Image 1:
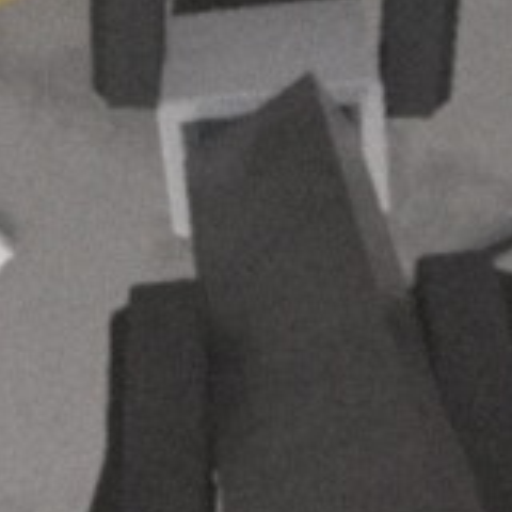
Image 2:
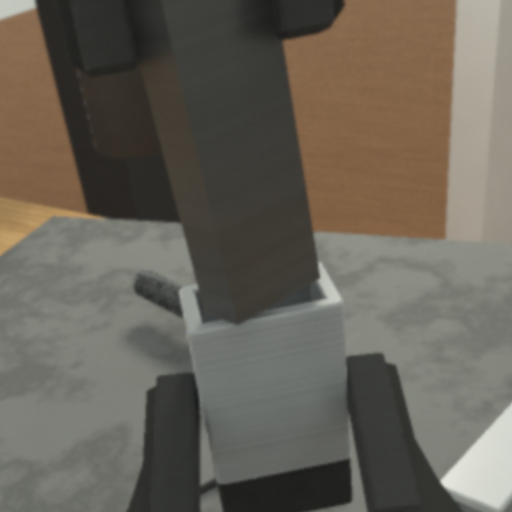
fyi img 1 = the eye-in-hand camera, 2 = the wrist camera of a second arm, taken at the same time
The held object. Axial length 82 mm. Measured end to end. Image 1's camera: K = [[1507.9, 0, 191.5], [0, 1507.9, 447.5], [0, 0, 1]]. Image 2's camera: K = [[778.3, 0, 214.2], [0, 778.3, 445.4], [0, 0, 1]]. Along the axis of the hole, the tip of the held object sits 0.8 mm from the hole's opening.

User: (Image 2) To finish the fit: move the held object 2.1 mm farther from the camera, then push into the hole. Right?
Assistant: No. Tilt the held object's back end 4° right and 3° closer to the camera, pivoting on its tip. Turn it 30° clockwise, as seen from its back end. Then make that move, and push it straight in.
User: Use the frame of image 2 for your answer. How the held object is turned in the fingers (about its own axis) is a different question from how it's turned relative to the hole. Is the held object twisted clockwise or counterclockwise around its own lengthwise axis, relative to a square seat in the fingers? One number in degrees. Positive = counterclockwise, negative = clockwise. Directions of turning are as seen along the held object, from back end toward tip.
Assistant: 30
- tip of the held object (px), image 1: [268, 145]
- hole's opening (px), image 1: [275, 160]
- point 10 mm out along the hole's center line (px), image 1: [277, 198]
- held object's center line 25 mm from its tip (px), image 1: [294, 260]
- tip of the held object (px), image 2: [262, 295]
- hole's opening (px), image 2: [257, 294]
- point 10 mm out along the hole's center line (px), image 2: [249, 233]
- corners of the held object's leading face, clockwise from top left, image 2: [204, 312], [285, 267], [320, 278], [237, 325]
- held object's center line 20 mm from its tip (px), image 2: [235, 164]
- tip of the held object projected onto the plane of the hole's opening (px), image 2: [263, 299]
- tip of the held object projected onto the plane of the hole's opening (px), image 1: [268, 142]
